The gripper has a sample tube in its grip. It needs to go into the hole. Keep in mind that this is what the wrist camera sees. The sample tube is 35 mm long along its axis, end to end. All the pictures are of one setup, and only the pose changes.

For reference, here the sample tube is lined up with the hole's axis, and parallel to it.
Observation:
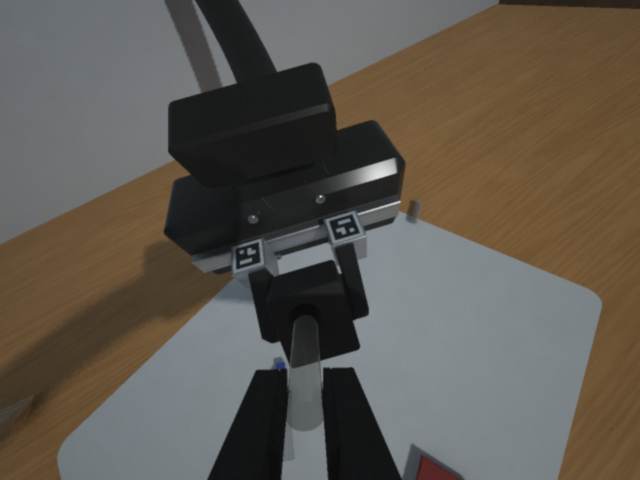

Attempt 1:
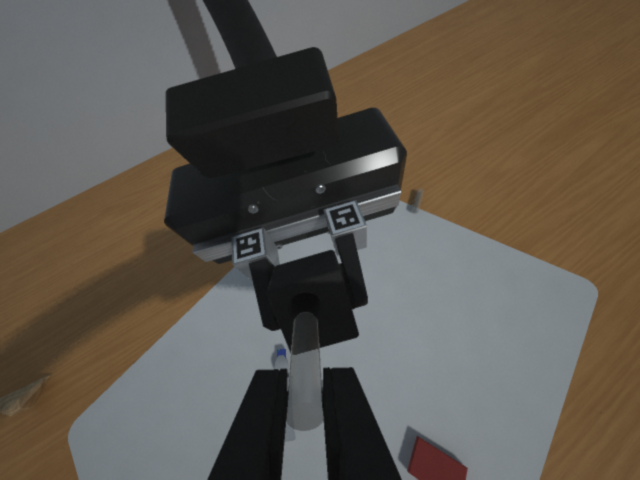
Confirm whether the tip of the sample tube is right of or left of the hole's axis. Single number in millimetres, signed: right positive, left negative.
0.0
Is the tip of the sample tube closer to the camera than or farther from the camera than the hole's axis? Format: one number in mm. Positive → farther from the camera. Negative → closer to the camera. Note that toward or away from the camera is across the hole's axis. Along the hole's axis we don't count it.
+1.6
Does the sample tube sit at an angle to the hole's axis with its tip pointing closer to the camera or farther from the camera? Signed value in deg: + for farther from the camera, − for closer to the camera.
0
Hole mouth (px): (305, 307)
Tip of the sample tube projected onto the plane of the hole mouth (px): (305, 311)
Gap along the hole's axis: 6.6 mm

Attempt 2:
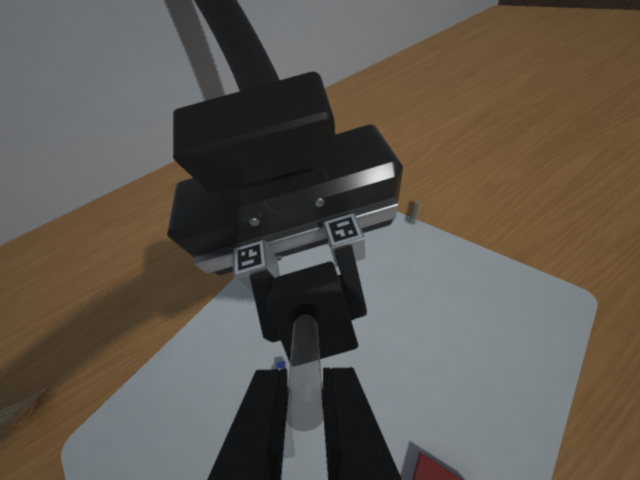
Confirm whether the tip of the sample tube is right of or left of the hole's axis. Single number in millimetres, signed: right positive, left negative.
+0.1
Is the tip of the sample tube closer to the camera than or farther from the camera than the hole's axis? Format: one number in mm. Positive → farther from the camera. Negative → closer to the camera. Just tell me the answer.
-1.8
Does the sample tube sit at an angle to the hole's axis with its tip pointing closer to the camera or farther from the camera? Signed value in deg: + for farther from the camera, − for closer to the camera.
0
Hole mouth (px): (305, 318)
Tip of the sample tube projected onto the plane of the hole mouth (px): (305, 314)
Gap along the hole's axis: 6.7 mm

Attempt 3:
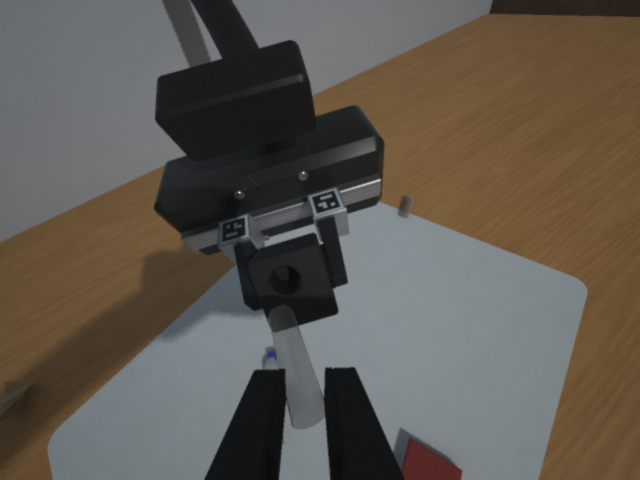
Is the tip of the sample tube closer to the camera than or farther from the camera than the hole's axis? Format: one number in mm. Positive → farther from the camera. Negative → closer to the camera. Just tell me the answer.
+6.7
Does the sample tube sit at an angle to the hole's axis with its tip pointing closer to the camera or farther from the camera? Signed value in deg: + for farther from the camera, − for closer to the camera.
-9
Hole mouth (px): (285, 281)
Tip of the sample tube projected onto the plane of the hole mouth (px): (283, 297)
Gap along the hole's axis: 13.3 mm

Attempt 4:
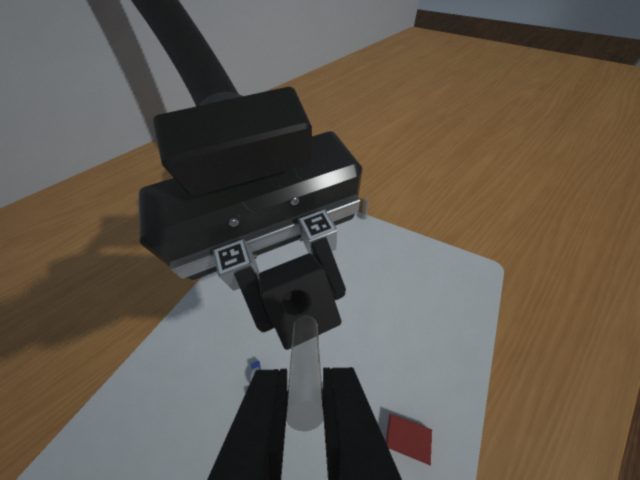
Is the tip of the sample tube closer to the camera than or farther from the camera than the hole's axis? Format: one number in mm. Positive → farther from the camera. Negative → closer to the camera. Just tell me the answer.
-2.0
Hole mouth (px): (296, 303)
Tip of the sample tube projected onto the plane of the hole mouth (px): (295, 299)
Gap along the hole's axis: 19.7 mm

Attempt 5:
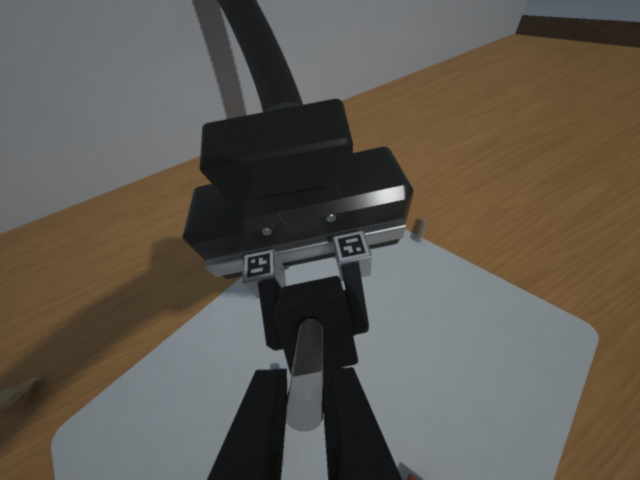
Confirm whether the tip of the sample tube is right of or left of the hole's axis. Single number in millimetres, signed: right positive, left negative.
+0.8
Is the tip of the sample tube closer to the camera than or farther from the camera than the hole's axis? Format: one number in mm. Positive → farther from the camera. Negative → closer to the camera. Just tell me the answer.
-6.5
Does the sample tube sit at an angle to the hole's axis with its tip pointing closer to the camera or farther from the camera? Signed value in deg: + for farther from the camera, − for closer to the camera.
+2
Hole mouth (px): (309, 330)
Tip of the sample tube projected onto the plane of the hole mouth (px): (311, 316)
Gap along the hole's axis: 8.5 mm

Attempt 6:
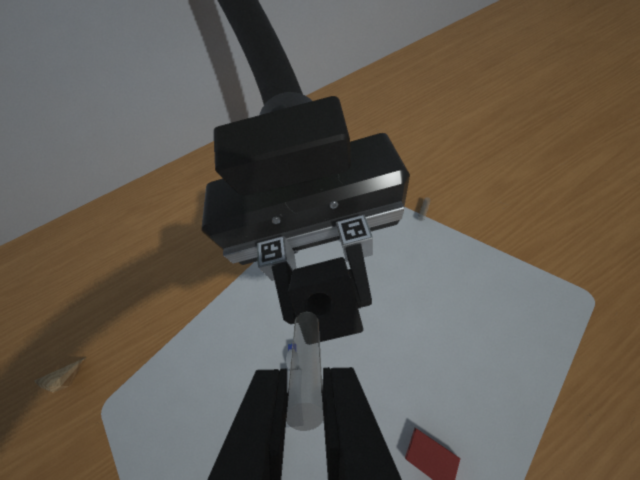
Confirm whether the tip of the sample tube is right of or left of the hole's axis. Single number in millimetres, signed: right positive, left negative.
-5.2
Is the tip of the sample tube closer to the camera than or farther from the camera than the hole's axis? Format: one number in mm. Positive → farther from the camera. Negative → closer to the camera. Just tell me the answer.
-8.4
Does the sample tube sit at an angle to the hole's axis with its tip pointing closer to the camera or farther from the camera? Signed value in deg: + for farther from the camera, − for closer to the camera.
0
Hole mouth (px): (319, 305)
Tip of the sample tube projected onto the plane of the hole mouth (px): (308, 289)
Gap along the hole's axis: 23.7 mm
